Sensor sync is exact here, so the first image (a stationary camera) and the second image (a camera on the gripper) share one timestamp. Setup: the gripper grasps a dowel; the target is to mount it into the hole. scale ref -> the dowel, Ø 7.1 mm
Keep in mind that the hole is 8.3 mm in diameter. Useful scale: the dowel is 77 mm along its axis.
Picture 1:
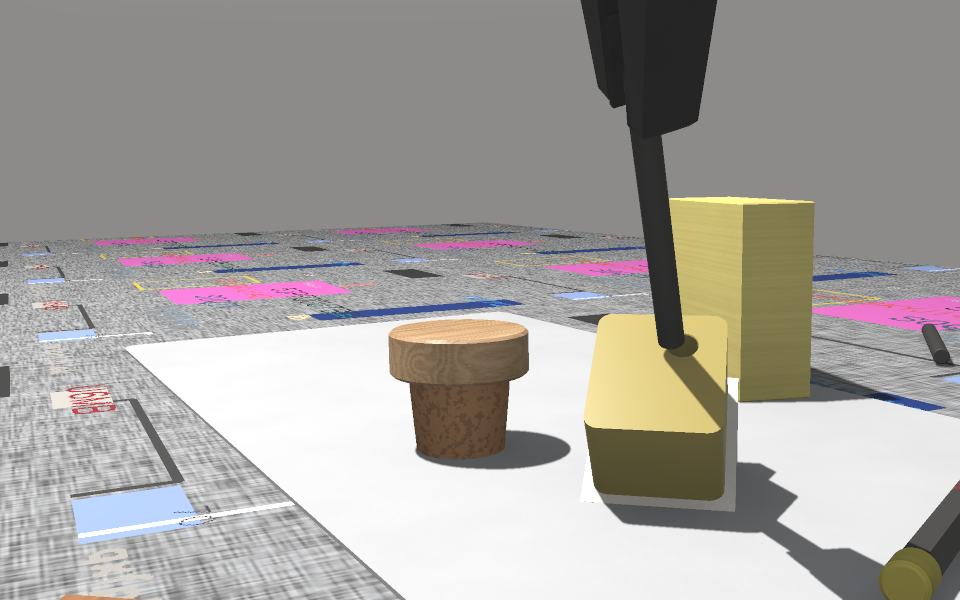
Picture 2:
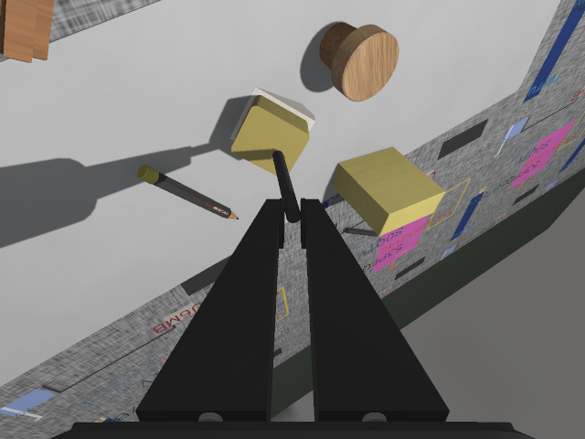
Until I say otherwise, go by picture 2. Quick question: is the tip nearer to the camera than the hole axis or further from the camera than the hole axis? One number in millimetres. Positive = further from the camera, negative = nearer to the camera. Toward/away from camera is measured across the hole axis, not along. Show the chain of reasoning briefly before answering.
Picture 2: tip at x=277, y=155, hole at x=278, y=158
Picture 1: tip at x=671, y=342, hole at x=682, y=345
Let g be the gap along the axis, d the offset away from picture 2's camera, and s the offset to the right in picture 2
s ≈ -0.4 mm
In picture 2 it looks -1.9 mm out along the axis: 0.38 g + 0.93 d = -1.9
In picture 1 it looks 0.9 mm out along the axis: 0.69 g + 0.23 d + 0.69 s = 0.9
Solving: g = 2.8 mm, d = -3.2 mm
So: -3.2
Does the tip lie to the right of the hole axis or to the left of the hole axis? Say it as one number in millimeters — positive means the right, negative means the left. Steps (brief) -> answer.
Tip at x=277, y=155, hole at x=278, y=158
Gap along the axis ≈ 2.8 mm
Pushed straight in, it lands at x=277, y=153
Its miss has a component of 0.6 px to the left
Scale that way ≈ 1.54 px/mm
Offset = 0.6 / 1.54 = 0.4 mm
So: -0.4
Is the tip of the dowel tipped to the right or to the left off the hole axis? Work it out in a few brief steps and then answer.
Tip at x=277, y=155
50 mm back along its center line: x=286, y=190
If it were straight, that would be at x=274, y=190
The difference has a component of 12.4 px to the right
At about 1.9 px/mm, that's 12.4 / 1.9 = 6.5 mm
Its rear end leans asin(6.5 / 50) = 7° that way, so its tip points to the left
So: Left
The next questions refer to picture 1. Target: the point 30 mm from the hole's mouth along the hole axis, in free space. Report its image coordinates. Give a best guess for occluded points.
x=679, y=262
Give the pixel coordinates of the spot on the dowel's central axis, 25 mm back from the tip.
x=662, y=265
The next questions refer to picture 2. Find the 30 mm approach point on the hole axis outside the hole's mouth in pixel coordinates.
x=276, y=177
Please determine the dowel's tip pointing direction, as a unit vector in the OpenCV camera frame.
[-0.13, -0.52, 0.84]
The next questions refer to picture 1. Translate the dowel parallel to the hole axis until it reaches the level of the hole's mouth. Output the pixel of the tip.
x=671, y=349
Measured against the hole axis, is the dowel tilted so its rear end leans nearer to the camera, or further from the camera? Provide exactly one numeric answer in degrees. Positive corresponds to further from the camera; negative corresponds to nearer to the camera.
7
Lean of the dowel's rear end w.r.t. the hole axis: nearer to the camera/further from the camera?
Further
